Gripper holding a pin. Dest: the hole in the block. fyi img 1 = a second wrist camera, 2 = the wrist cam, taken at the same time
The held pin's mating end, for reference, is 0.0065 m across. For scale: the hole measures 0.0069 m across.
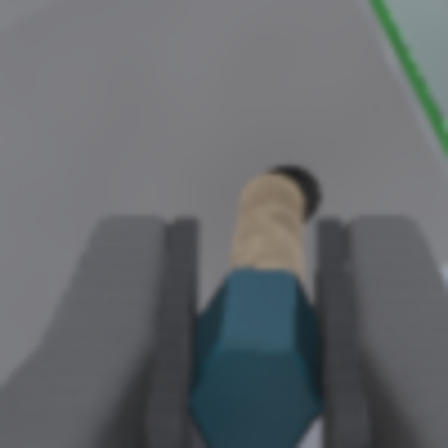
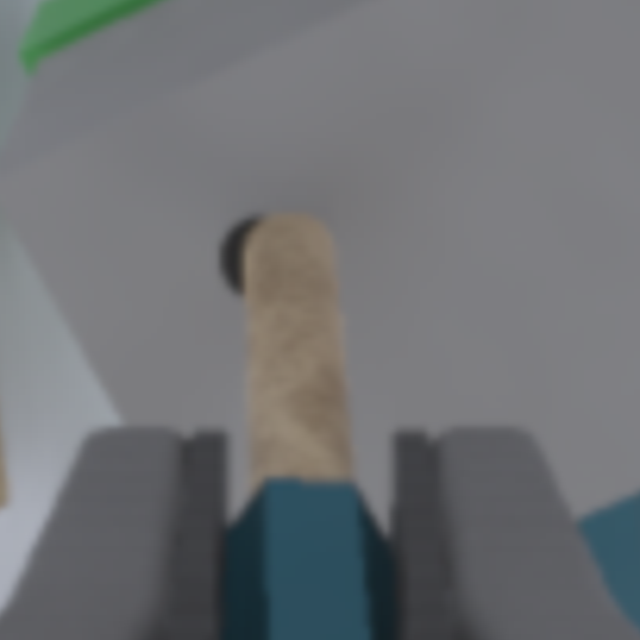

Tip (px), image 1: (271, 204)
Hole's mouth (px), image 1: (288, 196)
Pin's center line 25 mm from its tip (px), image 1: (265, 272)
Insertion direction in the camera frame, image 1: [0.00, -0.17, 0.99]
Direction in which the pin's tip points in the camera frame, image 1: [0.03, -0.08, 1.00]
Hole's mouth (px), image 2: (265, 259)
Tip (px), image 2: (290, 252)
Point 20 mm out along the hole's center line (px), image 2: (259, 368)
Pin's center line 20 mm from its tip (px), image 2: (297, 385)
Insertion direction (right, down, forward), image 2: [0.00, -0.26, 0.96]
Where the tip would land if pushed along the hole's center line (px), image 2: (290, 250)
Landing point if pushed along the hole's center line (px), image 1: (271, 202)

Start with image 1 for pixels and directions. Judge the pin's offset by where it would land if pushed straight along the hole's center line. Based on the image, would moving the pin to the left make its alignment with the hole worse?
Yes

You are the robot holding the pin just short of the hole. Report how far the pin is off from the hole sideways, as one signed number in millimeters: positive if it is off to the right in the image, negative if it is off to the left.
-1.8 mm

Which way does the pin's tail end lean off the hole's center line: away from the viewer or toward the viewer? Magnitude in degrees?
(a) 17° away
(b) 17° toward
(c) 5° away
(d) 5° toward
d

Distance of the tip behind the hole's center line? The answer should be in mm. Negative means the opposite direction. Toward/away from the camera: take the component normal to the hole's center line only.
0.6

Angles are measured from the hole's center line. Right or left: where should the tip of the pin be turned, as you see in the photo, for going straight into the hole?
left

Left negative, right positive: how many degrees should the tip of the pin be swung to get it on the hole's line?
-2°

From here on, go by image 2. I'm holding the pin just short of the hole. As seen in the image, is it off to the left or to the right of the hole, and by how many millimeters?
To the right, 1.8 mm

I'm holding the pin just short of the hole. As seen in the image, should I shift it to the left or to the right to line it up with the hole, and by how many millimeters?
To the left, 1.8 mm
